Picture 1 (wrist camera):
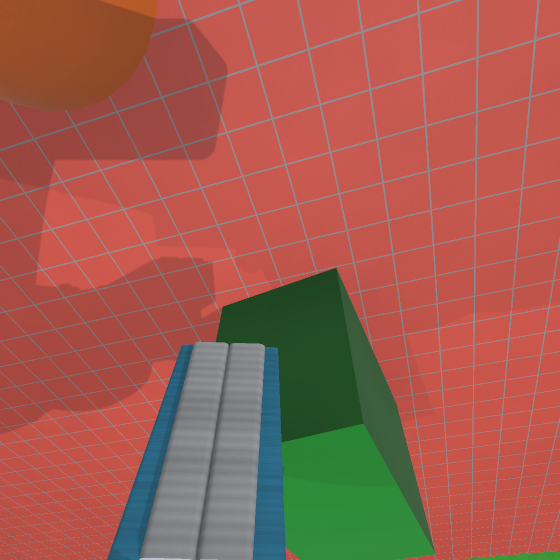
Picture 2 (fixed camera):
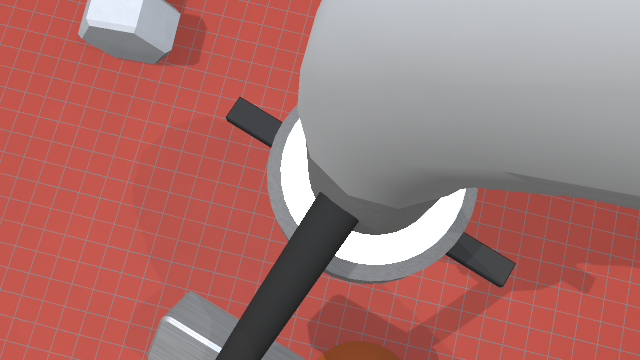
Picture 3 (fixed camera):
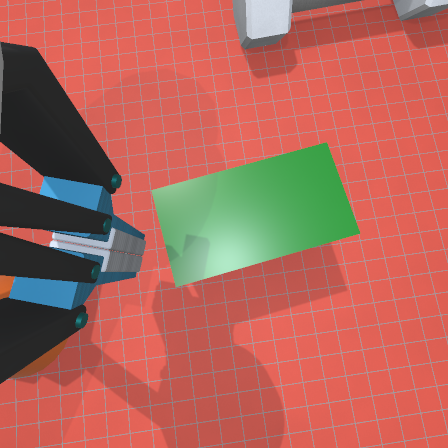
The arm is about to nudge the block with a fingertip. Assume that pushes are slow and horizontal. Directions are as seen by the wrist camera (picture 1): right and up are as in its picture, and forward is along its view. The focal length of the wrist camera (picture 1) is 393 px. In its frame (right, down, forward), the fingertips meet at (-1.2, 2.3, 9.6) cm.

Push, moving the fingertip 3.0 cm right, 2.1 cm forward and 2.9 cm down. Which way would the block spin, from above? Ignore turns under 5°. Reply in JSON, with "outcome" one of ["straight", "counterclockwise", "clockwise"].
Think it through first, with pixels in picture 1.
The push goes from (231, 373) to (339, 451).
In picture 1, it goes mostly right.
The center of mass is at (324, 424). Projected to the push's height, it's at (330, 495).
The push's line passes above the center of mass.
Pushing right, above the center of mass, turns it clockwise.
Answer: {"outcome": "clockwise"}

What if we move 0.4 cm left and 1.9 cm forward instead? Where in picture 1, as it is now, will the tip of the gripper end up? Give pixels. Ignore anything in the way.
(224, 357)

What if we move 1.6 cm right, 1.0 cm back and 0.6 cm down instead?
(299, 409)

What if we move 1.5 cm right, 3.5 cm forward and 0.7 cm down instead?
(289, 367)
